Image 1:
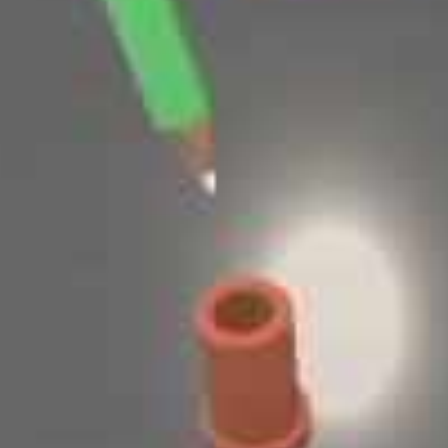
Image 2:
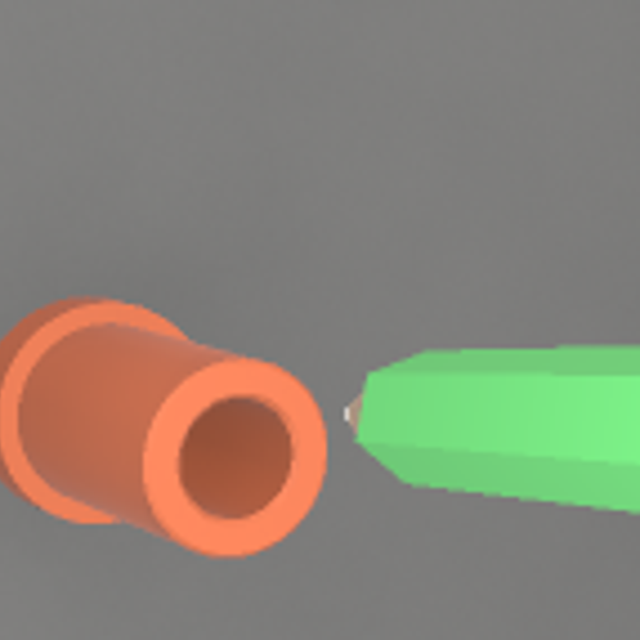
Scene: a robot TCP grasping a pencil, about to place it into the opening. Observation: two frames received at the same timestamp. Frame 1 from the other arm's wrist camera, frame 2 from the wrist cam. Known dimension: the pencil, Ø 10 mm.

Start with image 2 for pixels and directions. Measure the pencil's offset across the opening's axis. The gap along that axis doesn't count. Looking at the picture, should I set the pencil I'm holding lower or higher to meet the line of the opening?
lower
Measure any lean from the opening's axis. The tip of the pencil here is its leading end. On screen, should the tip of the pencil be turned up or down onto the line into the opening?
up
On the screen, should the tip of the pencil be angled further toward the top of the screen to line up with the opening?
Yes
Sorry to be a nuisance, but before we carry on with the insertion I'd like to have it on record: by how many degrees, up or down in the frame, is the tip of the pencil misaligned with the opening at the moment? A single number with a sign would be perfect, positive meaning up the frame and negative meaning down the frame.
-4°
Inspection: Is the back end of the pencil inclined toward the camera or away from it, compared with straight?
The back end is inclined 13° toward the camera.
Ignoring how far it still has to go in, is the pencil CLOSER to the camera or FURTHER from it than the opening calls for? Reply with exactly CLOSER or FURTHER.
CLOSER
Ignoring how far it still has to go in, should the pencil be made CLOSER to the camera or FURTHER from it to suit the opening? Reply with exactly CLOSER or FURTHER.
FURTHER
